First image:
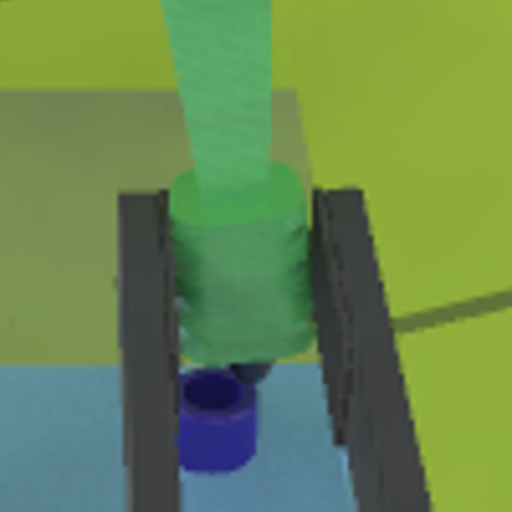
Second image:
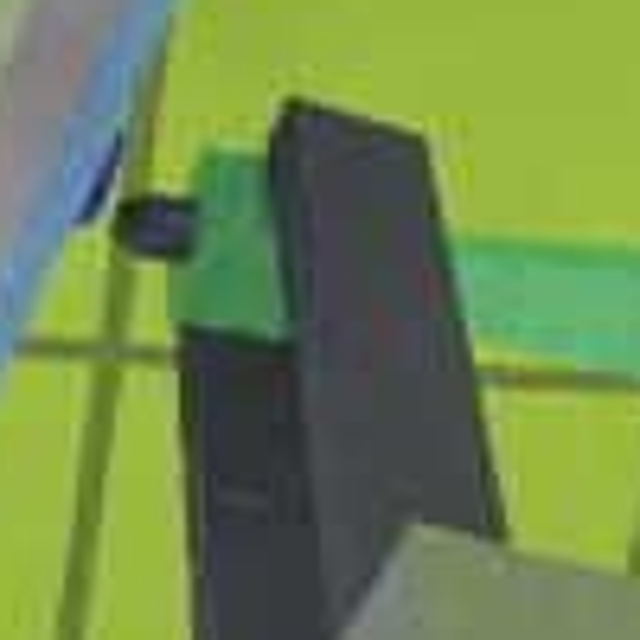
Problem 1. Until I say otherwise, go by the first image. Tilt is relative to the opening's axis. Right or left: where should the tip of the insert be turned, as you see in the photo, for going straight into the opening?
left
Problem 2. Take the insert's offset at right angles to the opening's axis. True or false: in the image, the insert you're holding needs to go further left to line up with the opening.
True
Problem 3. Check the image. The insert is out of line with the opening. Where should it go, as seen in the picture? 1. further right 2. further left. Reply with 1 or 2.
2
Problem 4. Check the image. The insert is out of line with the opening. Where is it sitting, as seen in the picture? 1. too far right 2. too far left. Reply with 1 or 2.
1
